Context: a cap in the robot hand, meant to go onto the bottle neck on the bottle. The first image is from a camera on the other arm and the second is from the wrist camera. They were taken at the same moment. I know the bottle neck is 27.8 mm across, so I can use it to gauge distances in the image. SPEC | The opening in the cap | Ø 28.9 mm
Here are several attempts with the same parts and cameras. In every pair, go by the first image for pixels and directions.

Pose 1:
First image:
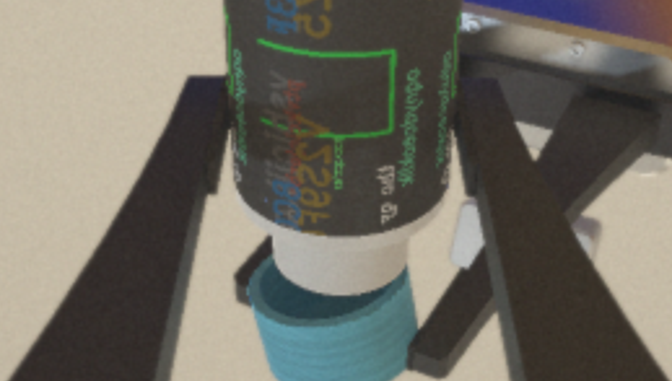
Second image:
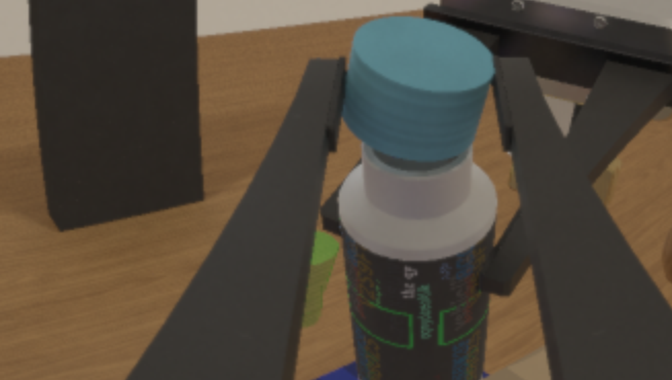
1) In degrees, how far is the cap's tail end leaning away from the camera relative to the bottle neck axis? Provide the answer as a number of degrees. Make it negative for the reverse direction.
-6
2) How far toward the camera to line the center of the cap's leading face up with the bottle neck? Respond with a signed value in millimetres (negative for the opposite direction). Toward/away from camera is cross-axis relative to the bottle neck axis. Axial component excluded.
-1
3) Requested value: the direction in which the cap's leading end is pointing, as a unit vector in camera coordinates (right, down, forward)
[-0.16, -0.95, -0.27]

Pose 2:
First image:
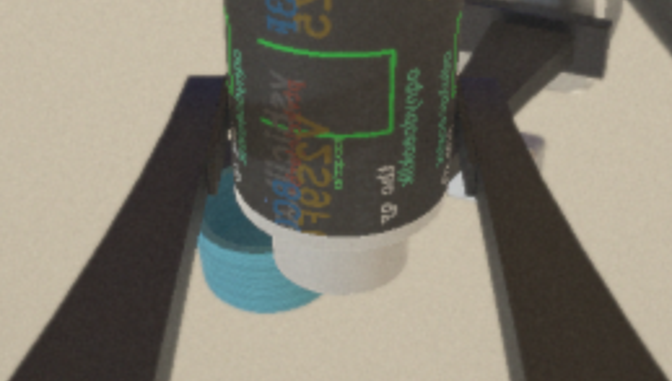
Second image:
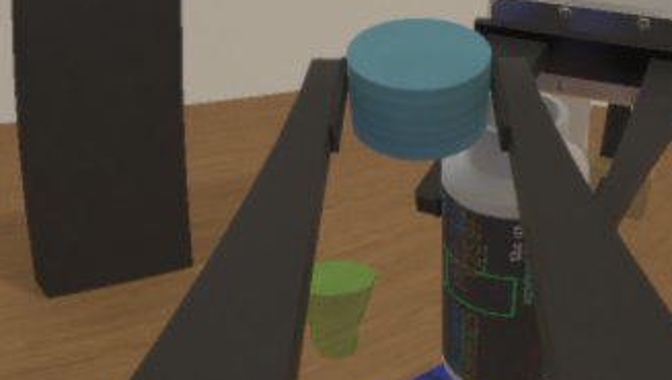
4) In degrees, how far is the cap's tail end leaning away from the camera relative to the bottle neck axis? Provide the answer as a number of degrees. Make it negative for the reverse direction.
5
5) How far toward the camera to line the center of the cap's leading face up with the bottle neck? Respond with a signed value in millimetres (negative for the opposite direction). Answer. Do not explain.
25
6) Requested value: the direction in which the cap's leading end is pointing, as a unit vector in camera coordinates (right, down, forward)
[-0.04, -0.90, -0.44]

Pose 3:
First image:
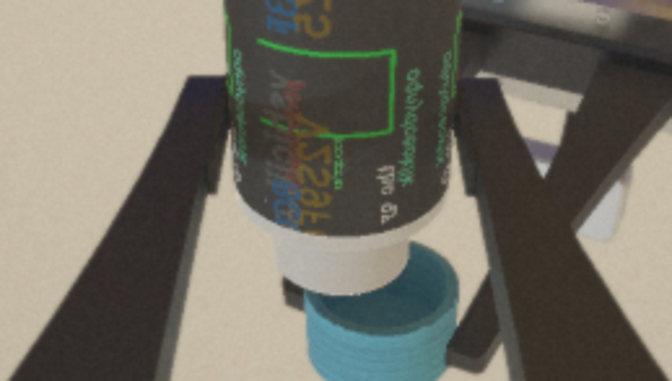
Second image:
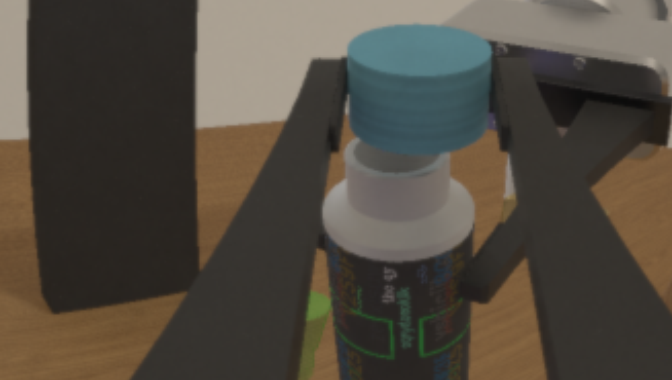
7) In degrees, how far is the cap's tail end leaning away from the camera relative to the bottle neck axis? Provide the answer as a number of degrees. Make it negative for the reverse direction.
-1
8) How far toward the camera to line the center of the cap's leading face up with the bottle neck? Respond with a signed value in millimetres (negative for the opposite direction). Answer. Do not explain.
5
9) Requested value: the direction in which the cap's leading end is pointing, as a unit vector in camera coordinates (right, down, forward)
[0.00, -0.94, -0.35]

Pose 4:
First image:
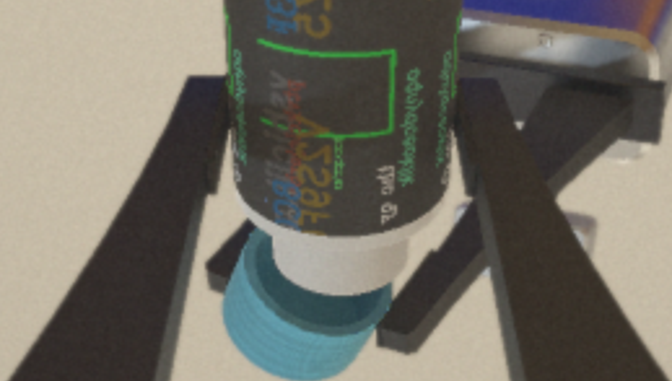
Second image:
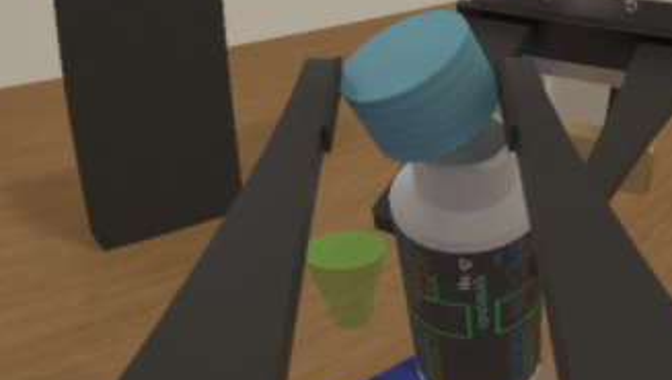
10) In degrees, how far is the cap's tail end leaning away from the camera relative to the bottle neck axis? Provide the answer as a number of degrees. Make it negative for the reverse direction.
11
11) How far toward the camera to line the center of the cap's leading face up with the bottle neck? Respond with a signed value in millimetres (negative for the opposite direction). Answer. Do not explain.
4
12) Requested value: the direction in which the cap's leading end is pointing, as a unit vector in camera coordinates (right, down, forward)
[0.34, -0.80, -0.50]

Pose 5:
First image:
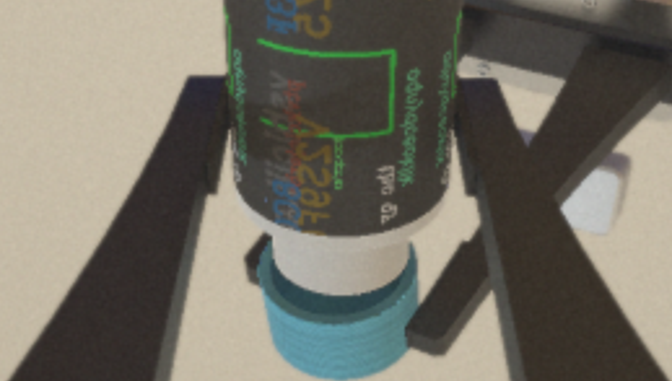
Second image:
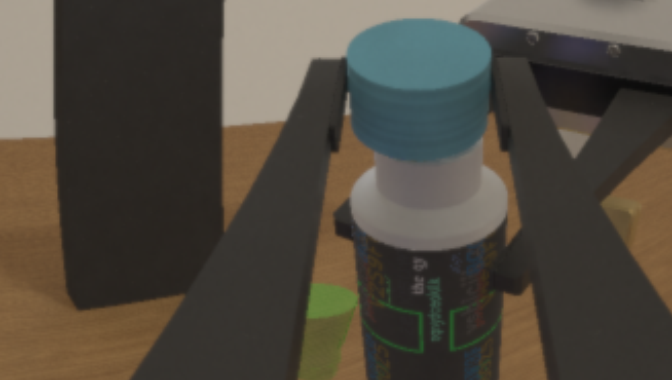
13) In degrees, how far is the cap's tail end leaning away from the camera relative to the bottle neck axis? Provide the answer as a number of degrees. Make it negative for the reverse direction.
6
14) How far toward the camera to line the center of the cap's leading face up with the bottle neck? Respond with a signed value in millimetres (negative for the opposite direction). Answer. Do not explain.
3
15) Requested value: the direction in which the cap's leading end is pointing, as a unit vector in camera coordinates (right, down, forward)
[-0.06, -0.88, -0.47]
